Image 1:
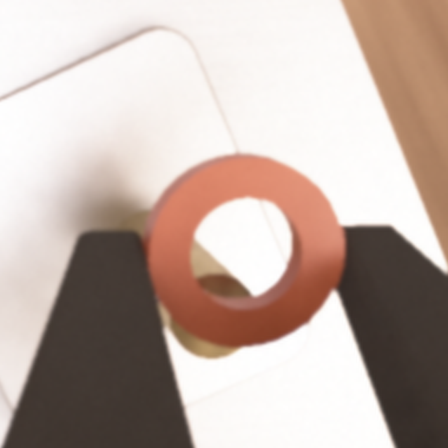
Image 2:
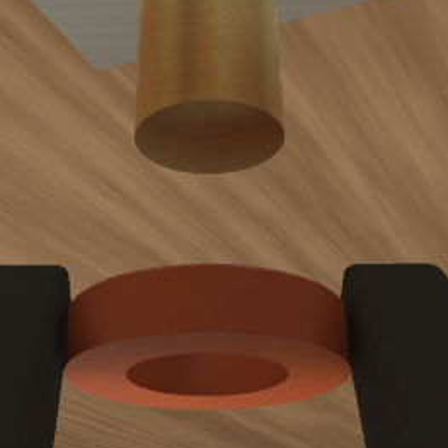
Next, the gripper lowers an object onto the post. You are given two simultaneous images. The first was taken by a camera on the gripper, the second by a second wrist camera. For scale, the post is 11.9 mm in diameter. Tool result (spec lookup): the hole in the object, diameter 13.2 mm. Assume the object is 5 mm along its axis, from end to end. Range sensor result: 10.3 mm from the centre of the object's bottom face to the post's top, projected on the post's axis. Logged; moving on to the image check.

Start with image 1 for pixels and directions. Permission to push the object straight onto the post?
No. Move the object 11.5 mm down in the image. Then guide it straight on.
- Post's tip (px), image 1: (214, 317)
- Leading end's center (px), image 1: (236, 246)
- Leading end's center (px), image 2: (206, 313)
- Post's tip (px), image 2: (209, 139)
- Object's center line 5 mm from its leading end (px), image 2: (206, 373)
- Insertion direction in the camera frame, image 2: [0.00, -0.86, 0.51]
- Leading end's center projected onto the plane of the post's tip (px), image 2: (204, 202)
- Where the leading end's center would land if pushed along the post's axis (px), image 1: (217, 230)
